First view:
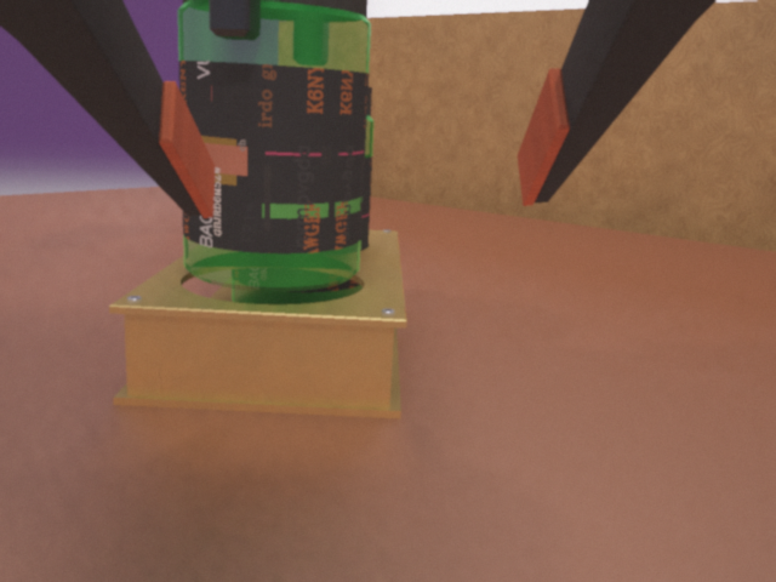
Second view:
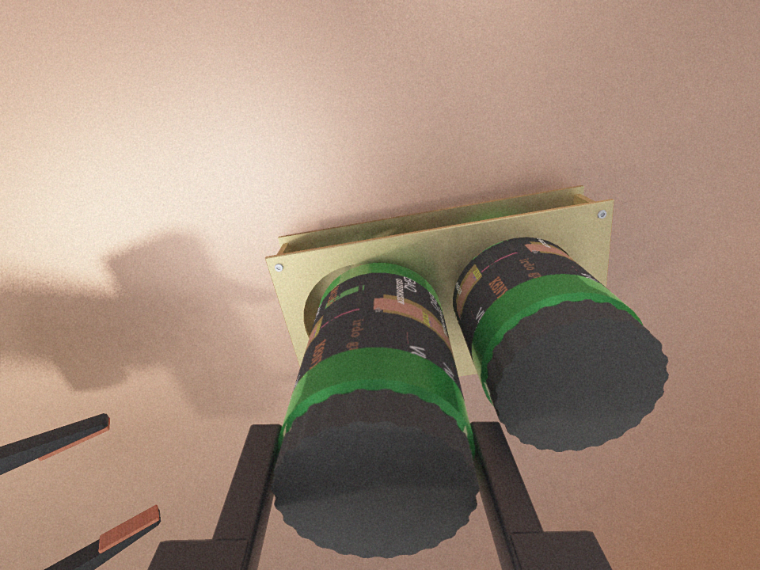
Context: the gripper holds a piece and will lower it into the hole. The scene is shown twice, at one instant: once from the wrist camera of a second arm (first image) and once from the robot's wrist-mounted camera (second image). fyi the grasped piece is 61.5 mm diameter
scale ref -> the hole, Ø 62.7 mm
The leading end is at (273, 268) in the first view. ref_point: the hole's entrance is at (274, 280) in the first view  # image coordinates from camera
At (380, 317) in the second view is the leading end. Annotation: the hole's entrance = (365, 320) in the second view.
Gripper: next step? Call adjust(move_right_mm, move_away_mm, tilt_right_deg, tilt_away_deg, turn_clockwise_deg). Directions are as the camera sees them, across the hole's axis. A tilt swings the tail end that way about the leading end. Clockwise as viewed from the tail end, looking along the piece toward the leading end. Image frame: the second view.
adjust(-7.6, 3.0, 2, -1, 0)
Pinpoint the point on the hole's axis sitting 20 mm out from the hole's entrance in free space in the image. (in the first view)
(275, 223)
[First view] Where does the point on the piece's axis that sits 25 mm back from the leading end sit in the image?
(274, 199)
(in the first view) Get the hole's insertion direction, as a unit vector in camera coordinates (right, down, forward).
[-0.05, 0.97, 0.24]
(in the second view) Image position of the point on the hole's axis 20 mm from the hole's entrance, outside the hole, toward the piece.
(364, 342)
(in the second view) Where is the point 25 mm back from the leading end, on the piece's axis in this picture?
(379, 346)
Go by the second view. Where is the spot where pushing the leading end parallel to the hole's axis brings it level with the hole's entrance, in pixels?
(380, 315)
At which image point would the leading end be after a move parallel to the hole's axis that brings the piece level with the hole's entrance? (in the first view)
(273, 275)
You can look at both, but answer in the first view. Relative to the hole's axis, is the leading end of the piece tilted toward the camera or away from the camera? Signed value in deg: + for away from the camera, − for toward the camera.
2
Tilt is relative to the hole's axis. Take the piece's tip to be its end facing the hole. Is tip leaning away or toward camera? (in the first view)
away
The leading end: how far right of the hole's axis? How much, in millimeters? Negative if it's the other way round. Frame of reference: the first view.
-0.4
